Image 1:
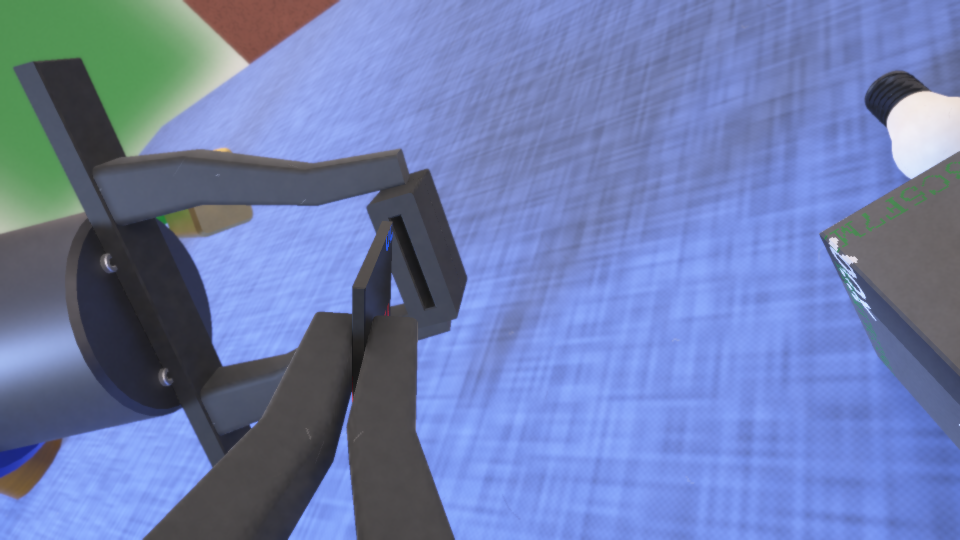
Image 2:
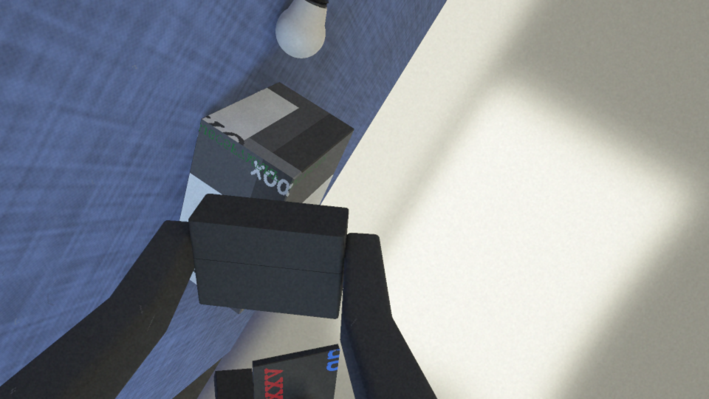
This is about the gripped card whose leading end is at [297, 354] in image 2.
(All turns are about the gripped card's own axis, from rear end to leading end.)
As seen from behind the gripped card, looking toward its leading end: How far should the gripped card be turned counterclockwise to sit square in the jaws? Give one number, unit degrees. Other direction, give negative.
0
